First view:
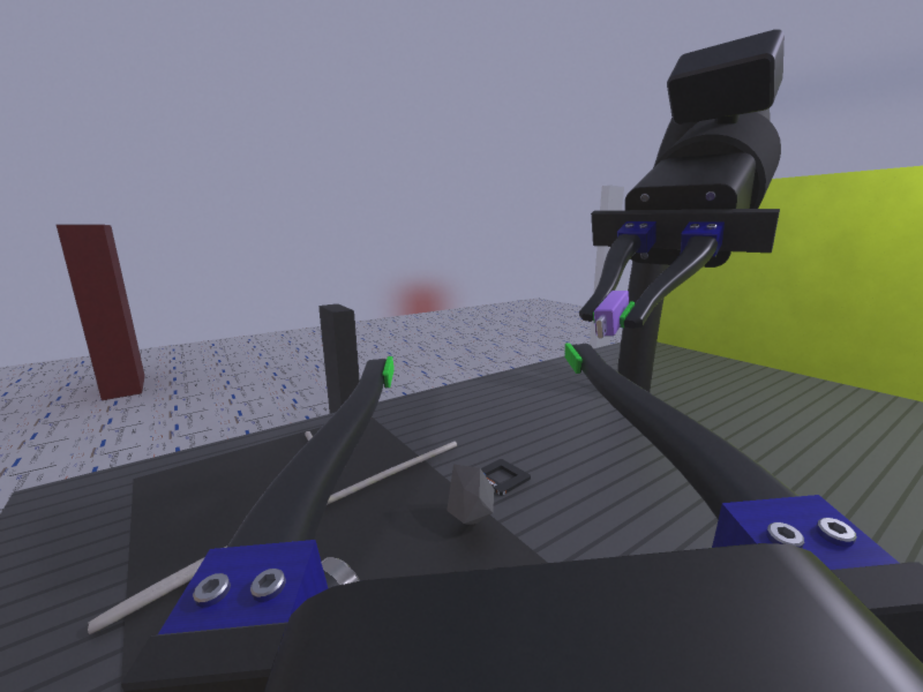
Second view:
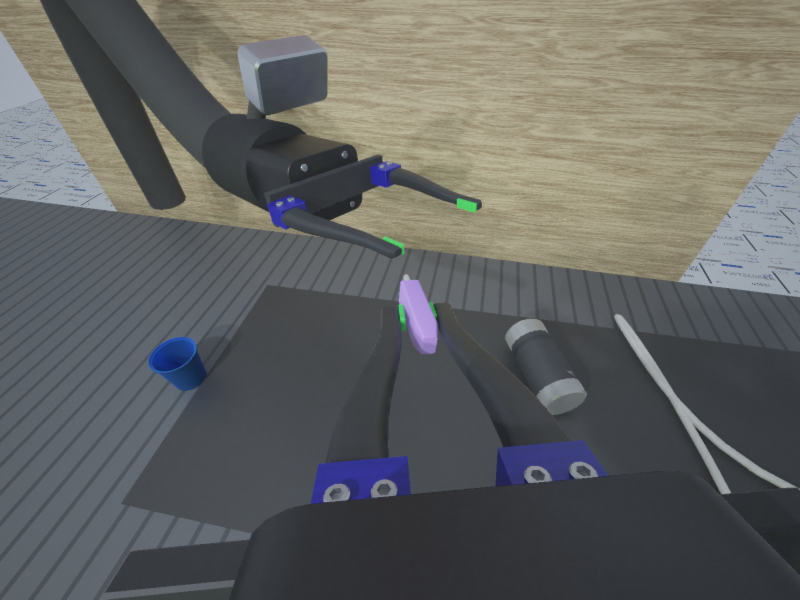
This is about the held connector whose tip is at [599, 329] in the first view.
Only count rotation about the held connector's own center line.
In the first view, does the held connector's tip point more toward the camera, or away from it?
toward
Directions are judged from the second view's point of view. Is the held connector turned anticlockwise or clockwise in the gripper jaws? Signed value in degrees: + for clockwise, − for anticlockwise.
6
